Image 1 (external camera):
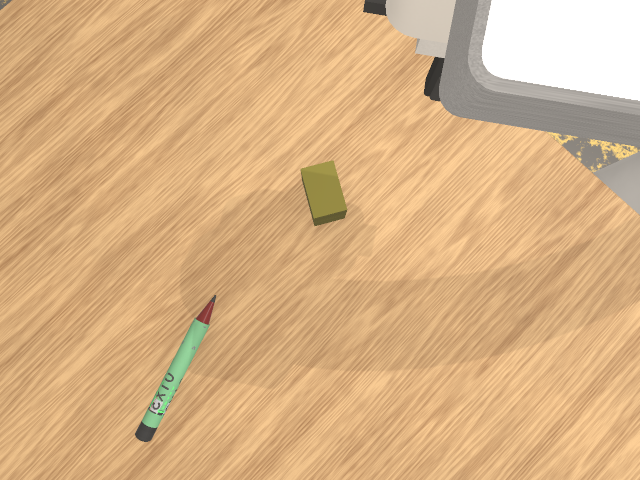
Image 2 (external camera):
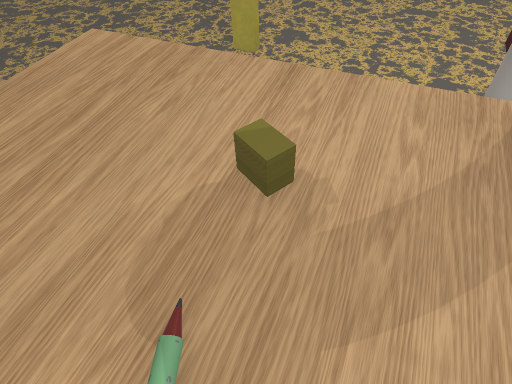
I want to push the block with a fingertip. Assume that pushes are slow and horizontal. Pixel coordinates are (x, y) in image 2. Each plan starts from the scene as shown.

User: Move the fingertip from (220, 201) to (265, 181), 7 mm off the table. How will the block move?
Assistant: It slides, and turns counterclockwise by about 55° (seen from above).

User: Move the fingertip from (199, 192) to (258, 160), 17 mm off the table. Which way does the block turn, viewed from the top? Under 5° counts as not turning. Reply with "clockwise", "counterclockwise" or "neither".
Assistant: neither
